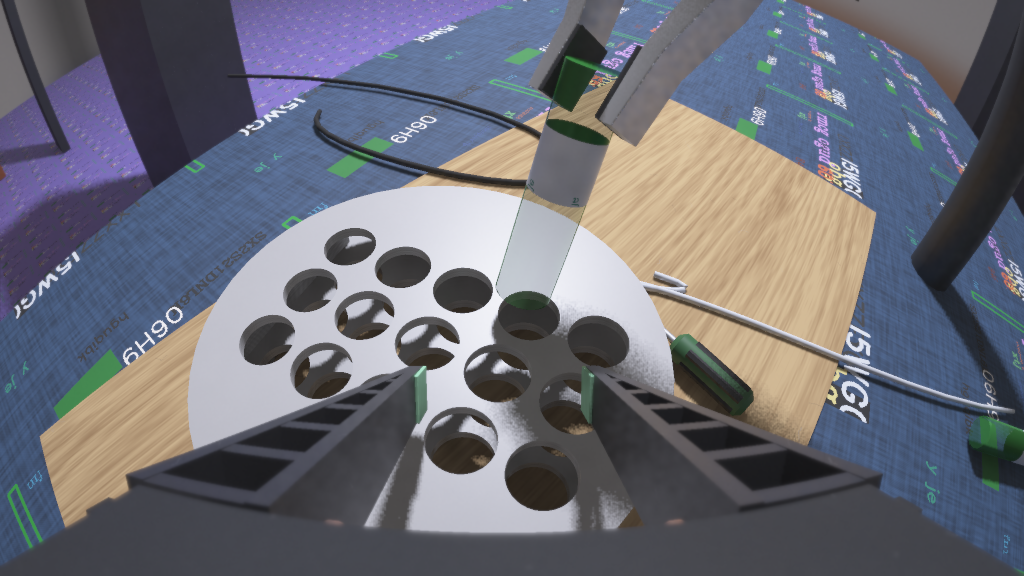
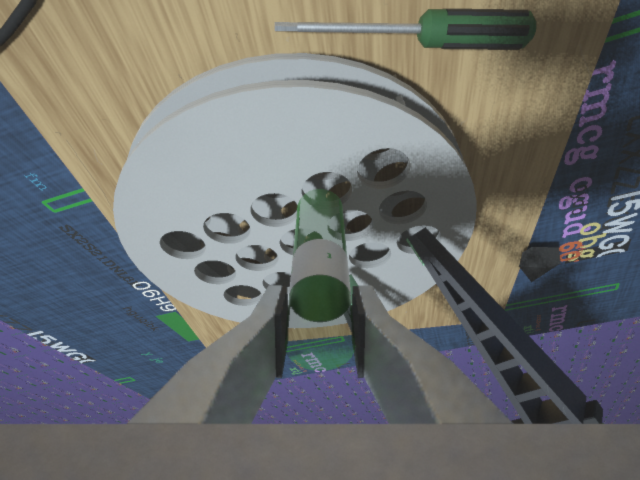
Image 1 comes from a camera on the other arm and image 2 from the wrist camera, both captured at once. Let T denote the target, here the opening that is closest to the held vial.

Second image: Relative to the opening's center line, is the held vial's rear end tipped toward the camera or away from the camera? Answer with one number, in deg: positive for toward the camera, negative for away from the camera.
17
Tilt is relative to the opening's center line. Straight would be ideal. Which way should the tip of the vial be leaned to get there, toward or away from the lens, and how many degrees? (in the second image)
Toward the lens, 17°
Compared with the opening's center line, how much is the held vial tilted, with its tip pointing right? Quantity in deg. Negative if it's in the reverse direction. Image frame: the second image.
1
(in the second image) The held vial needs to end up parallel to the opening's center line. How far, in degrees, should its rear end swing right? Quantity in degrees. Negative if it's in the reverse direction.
1
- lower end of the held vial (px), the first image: (522, 293)
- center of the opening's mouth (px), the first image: (529, 314)
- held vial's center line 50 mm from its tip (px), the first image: (560, 182)
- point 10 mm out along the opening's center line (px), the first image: (531, 299)
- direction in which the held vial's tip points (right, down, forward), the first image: [-0.25, 0.79, 0.56]
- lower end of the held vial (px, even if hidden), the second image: (319, 208)
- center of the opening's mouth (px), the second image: (326, 191)
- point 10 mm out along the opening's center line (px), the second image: (327, 204)
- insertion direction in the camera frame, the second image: [-0.04, -0.77, 0.64]
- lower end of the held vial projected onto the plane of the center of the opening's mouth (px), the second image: (319, 193)
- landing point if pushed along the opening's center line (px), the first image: (520, 310)
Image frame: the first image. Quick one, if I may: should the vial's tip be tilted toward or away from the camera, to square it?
Away
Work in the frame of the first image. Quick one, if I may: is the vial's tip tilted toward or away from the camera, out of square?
Toward
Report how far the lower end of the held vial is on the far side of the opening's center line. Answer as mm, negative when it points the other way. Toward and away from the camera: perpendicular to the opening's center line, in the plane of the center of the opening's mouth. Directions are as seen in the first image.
1.7
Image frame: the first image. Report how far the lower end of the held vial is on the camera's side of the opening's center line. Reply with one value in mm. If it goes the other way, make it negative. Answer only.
-1.7
